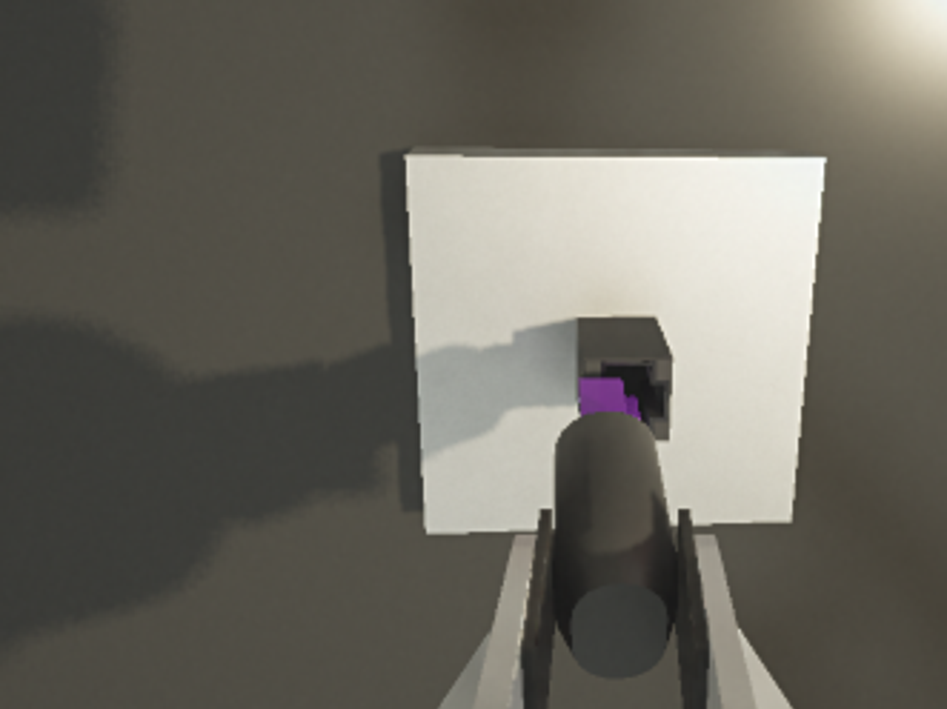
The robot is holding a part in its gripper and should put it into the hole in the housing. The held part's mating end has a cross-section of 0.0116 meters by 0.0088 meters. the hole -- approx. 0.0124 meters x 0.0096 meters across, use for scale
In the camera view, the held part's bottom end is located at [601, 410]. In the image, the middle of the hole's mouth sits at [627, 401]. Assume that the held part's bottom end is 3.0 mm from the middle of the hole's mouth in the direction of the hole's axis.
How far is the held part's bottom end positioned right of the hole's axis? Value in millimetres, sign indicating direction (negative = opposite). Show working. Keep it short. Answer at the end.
Leading end at [601, 410], hole at [627, 401]
Gap along the axis ≈ 3.0 mm
Pushed straight in, it lands at [599, 402]
Its miss has a component of 27.5 px left
Scale that way ≈ 6.26 px/mm
Offset = 27.5 / 6.26 = 4.4 mm
=> -4.4
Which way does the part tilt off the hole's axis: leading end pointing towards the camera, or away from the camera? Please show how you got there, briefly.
Leading end at [601, 410]
30 mm back along its center line: [611, 535]
If it were straight, that would be at [619, 515]
The difference has a component of 18.6 px away from the camera
At about 7.0 px/mm, that's 18.6 / 7.0 = 2.7 mm
Its back end leans asin(2.7 / 30) = 5° that way, so its leading end points towards the camera
=> Towards
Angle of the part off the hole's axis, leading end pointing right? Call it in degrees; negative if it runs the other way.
+3
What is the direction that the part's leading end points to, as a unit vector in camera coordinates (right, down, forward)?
[-0.06, -0.39, 0.92]
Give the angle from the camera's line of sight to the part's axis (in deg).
31 deg
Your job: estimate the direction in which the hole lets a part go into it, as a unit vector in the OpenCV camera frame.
[-0.09, -0.30, 0.95]
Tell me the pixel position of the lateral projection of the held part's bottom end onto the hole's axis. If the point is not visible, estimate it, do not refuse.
[629, 409]
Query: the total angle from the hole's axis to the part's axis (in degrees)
6 deg
